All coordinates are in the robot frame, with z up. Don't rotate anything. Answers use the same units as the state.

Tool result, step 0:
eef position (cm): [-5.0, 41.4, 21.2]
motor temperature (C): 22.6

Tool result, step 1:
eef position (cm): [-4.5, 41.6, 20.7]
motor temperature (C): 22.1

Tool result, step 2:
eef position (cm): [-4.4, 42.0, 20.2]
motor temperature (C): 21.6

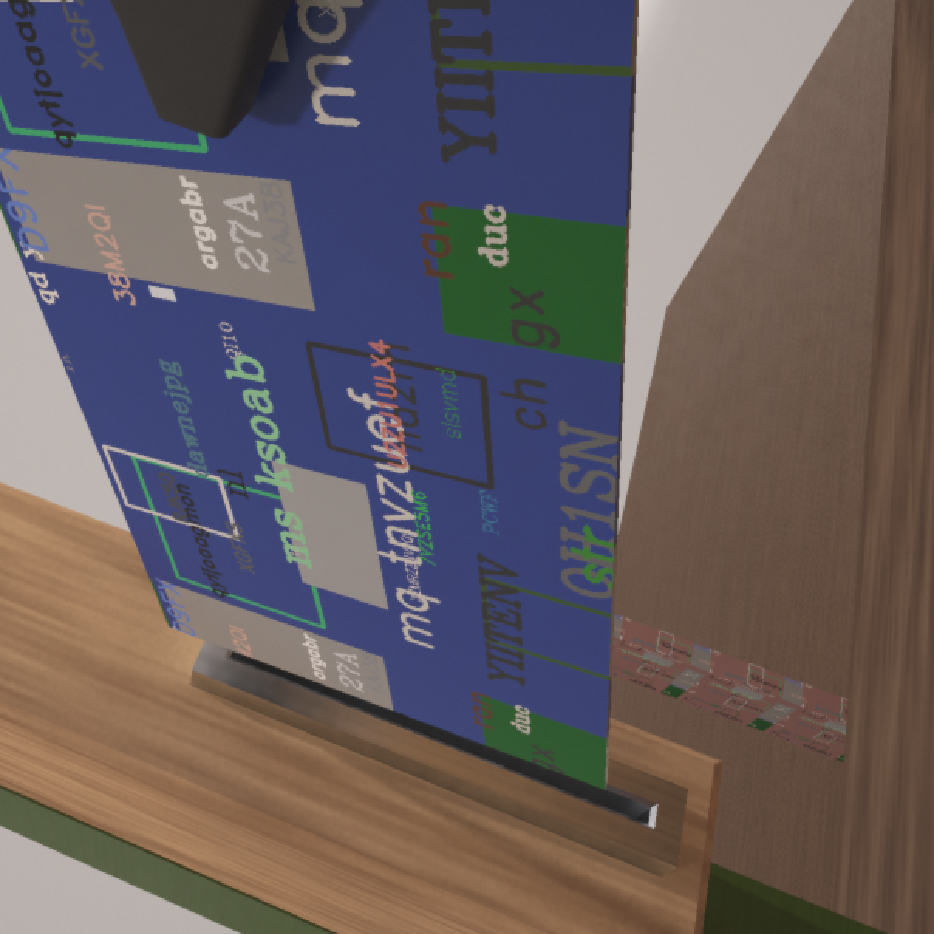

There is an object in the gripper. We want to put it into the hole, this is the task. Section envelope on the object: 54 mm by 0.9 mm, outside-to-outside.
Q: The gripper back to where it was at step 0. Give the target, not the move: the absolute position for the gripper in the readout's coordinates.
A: [-5.0, 41.4, 21.2]
